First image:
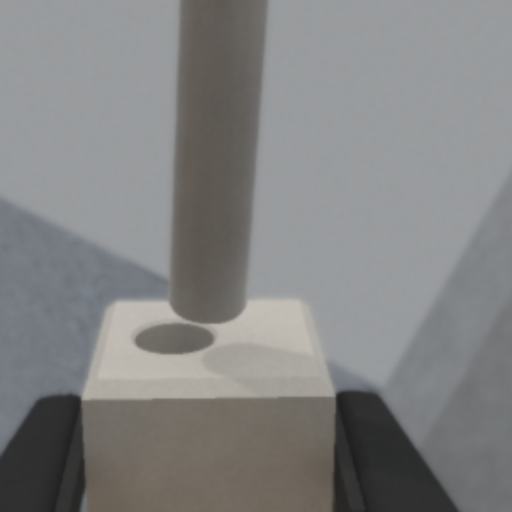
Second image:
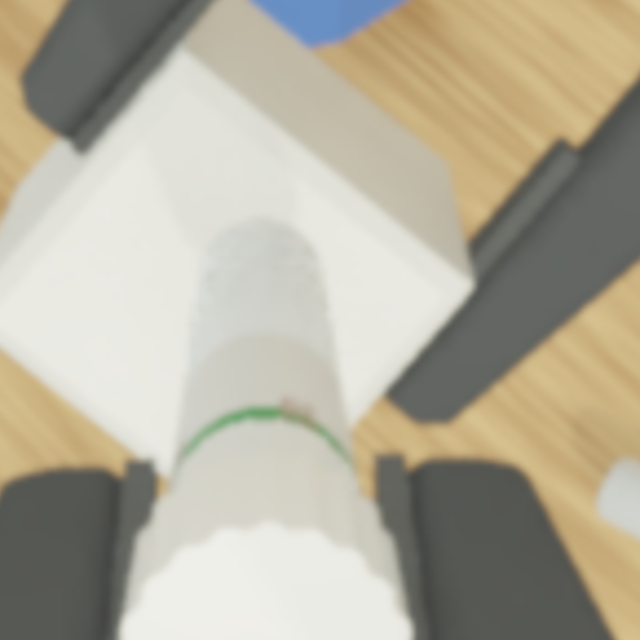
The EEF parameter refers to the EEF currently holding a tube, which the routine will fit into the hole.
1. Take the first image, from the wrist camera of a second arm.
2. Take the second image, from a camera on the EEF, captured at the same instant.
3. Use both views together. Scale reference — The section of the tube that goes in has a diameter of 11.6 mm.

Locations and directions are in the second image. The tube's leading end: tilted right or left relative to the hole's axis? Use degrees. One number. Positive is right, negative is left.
-1
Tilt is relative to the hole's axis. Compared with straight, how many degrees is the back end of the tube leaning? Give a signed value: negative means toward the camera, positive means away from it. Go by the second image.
-7°
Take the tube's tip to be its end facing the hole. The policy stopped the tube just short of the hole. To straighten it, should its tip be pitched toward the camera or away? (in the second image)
Its tip should be pitched toward the camera.
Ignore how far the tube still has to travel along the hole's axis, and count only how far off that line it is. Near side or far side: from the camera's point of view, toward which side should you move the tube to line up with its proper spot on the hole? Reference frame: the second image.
Far side
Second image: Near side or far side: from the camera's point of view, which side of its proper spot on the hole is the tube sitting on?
Near side
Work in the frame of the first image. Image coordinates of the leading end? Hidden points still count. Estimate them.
(207, 306)
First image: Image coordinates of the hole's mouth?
(174, 335)
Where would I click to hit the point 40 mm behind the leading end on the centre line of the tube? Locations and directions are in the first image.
(222, 36)
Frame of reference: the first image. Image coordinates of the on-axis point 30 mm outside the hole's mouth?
(170, 147)
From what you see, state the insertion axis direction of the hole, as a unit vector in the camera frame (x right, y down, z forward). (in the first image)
[0.01, 0.97, 0.25]
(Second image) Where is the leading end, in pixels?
(260, 280)
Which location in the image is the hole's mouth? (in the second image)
(259, 342)
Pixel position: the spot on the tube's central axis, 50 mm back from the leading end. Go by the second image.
(262, 419)
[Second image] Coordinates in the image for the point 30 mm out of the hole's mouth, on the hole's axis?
(250, 466)
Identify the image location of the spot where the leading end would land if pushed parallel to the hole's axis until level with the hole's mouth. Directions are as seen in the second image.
(262, 255)
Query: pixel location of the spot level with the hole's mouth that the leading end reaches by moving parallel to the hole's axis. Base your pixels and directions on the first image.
(207, 353)
